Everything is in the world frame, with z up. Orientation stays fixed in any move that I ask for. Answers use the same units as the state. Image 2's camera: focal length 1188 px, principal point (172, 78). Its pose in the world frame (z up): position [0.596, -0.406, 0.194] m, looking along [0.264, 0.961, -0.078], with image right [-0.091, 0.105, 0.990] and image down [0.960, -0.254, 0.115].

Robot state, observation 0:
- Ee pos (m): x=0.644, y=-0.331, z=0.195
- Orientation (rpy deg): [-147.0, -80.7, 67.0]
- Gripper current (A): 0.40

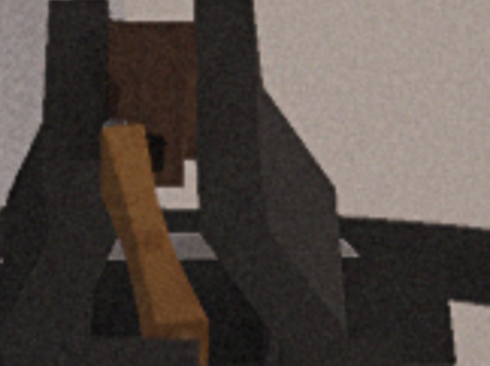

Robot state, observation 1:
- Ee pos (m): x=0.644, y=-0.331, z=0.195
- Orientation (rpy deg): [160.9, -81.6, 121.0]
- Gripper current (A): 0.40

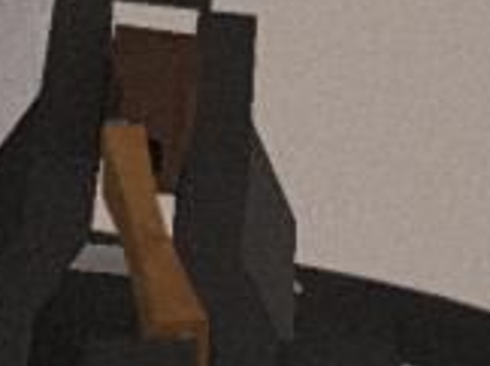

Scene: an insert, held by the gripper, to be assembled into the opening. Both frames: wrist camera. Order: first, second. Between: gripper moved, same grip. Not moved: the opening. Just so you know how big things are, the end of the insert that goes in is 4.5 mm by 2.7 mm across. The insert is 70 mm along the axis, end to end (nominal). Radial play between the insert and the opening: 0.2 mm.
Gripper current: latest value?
0.40 A
